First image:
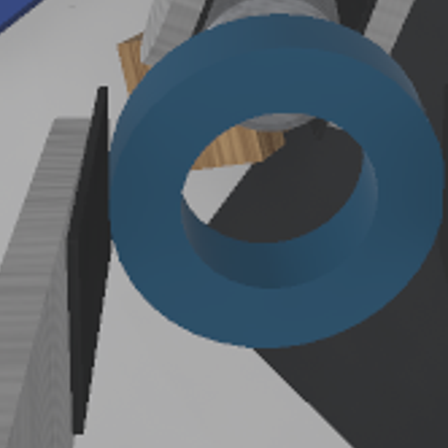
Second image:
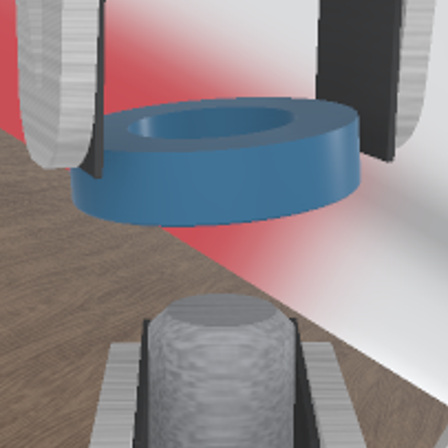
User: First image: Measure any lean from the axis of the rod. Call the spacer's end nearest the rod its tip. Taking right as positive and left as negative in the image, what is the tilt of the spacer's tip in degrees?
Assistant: -4°

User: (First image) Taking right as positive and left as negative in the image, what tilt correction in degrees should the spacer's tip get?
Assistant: 4°

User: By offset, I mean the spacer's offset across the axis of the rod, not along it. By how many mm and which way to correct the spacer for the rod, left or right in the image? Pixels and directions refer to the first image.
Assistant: 0.9 mm right

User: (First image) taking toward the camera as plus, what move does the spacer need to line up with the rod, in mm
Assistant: +2.9 mm

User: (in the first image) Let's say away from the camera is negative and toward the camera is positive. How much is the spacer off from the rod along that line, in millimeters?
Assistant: -2.9 mm

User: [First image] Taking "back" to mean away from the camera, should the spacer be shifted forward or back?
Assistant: forward
